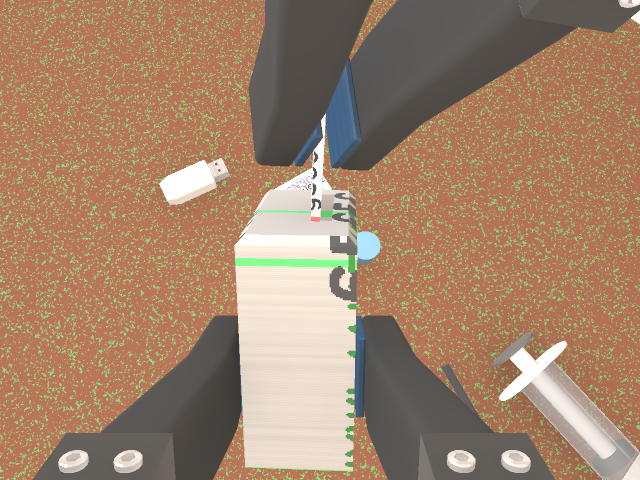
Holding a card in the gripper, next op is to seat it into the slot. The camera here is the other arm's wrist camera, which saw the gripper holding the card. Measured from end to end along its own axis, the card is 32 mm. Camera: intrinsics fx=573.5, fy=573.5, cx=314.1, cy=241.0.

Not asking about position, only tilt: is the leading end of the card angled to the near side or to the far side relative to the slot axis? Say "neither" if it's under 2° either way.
neither
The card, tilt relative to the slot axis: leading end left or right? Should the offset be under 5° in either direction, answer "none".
none
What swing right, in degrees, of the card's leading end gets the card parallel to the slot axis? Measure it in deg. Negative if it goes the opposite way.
3
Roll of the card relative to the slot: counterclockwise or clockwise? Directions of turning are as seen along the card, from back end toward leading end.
Counterclockwise
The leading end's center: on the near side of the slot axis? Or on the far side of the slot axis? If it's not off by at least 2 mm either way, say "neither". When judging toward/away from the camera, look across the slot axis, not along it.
Near side
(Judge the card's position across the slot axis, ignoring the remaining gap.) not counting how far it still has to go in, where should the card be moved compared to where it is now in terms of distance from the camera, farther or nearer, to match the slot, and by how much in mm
farther, 4.1 mm
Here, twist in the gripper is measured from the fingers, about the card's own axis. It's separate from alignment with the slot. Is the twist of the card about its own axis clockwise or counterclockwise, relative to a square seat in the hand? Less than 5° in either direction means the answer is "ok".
Clockwise
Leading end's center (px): (315, 207)
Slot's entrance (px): (325, 206)
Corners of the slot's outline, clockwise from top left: (319, 194), (334, 194), (331, 220), (313, 220)
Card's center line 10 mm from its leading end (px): (317, 166)
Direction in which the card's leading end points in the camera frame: [-0.05, 0.95, 0.31]
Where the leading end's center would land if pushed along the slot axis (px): (315, 210)
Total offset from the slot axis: 4.8 mm
